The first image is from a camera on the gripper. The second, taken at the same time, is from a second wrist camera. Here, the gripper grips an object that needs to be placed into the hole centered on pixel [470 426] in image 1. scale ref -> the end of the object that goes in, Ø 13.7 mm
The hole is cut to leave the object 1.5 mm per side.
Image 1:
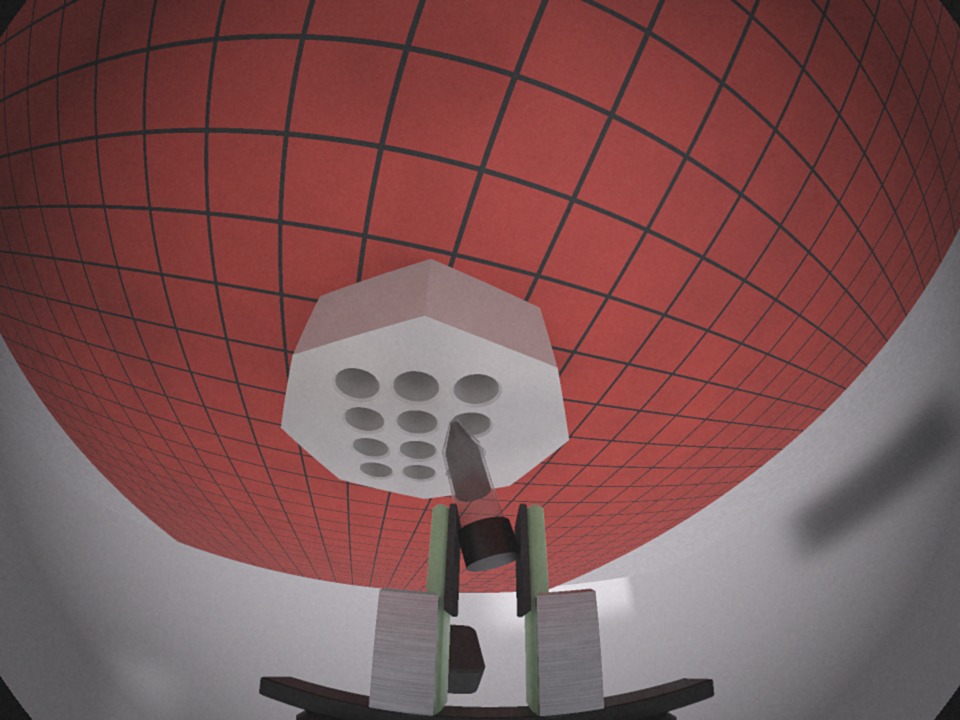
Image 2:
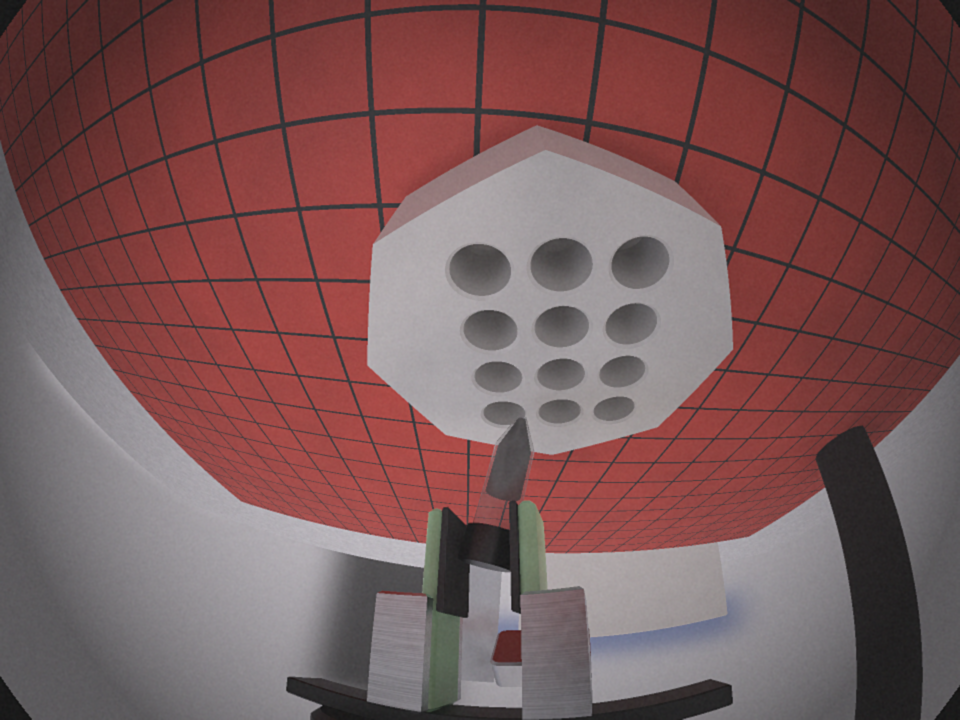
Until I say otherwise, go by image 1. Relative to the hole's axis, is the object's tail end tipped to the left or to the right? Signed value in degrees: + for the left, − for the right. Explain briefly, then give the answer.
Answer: Tip at (454, 422)
50 mm back along its center line: (490, 551)
If it were straight, that would be at (457, 557)
The difference has a component of 33.8 px to the right
At about 3.43 px/mm, that's 33.8 / 3.43 = 9.9 mm
Its tail end leans asin(9.9 / 50) = 11° that way, so its tip points to the left
Answer: -11

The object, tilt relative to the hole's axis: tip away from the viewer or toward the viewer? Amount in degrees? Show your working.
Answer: If it were straight, the object would be seen about 54° from end-on
It's seen about 53° from end-on
Its tail end leans 54 - 53 = 1° toward the viewer, so its tip points away from the viewer
Answer: Away, 1 degree

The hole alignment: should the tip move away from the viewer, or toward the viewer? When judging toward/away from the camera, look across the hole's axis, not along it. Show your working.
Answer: Image 1: tip at (454, 422), hole at (470, 426)
Image 2: tip at (522, 417), hole at (498, 379)
Let g be the gap along the axis, d the offset away from image 1's camera, and s the offset to the right in image 1
s ≈ -6.3 mm
In image 1 it looks -1.8 mm out along the axis: 0.82 g + 0.57 d + 0.01 s = -1.8
In image 2 it looks 13.1 mm out along the axis: 0.76 g - 0.63 d + 0.16 s = 13.1
Solving: g = 7.3 mm, d = -13.6 mm
Answer: Away

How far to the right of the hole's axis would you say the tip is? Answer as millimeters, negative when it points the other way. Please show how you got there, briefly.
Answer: Tip at (454, 422), hole at (470, 426)
Gap along the axis ≈ 7.4 mm
Pushed straight in, it lands at (453, 406)
Its miss has a component of 16.0 px to the left
Scale that way ≈ 2.54 px/mm
Offset = 16.0 / 2.54 = 6.3 mm
Answer: -6.3
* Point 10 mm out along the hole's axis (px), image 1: (471, 447)
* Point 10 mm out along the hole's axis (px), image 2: (496, 402)
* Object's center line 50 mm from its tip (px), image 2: (486, 554)
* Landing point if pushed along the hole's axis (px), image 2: (522, 401)
